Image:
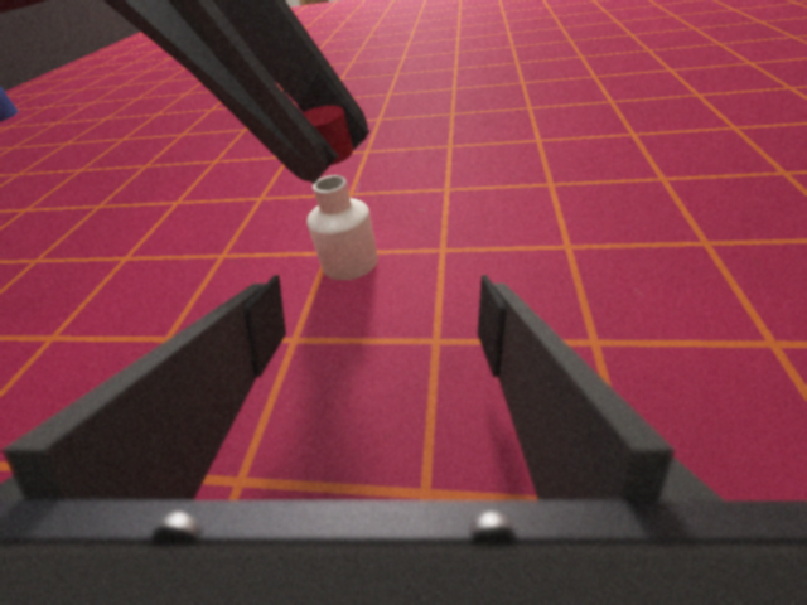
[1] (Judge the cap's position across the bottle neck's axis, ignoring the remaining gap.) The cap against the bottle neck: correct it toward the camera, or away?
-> toward the camera
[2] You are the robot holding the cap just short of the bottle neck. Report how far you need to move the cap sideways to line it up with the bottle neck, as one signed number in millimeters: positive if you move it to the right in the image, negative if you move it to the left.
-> -3.2 mm
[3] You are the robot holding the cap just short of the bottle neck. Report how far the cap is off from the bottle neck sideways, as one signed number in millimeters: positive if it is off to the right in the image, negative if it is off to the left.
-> +3.2 mm
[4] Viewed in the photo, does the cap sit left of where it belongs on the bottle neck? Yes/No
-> No
